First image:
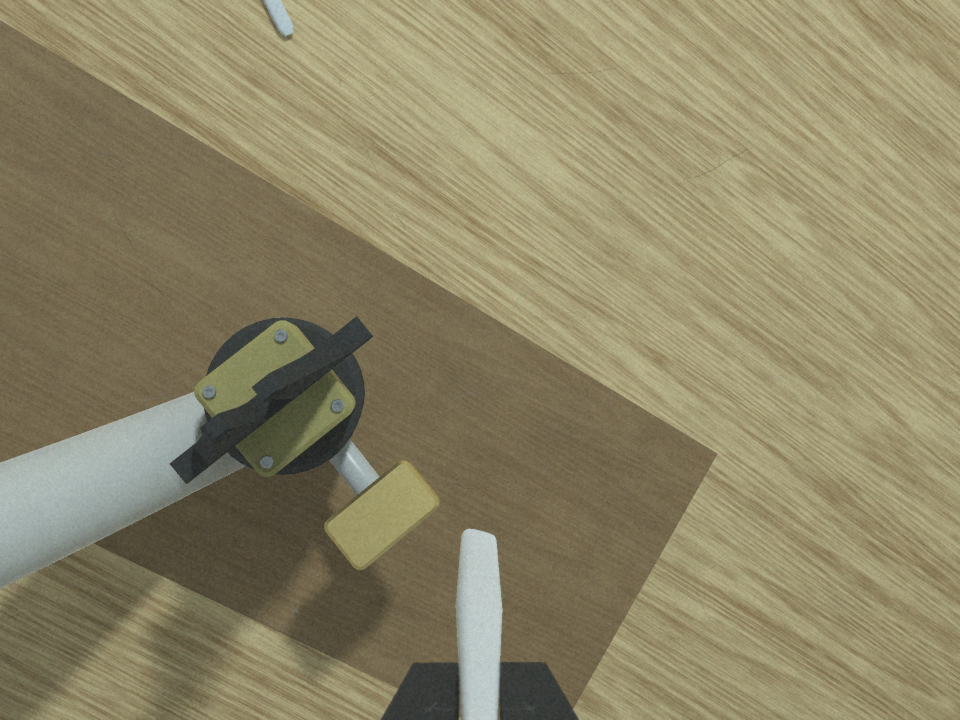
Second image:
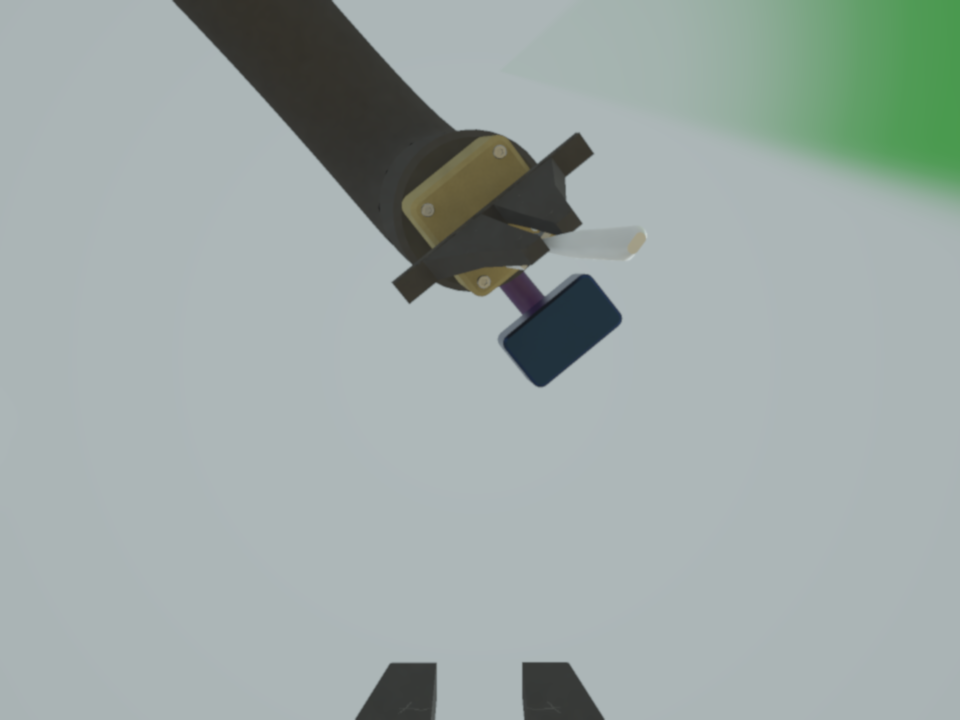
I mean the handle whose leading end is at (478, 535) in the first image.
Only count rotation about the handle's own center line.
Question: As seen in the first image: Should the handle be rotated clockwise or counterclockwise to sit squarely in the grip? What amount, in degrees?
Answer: Counterclockwise, 15°

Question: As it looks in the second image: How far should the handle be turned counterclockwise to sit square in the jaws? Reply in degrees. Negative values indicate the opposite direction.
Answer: -15

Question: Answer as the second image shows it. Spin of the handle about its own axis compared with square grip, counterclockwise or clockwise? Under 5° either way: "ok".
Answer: Counterclockwise

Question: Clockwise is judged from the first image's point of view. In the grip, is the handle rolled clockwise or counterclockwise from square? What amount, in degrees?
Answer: Clockwise, 15°
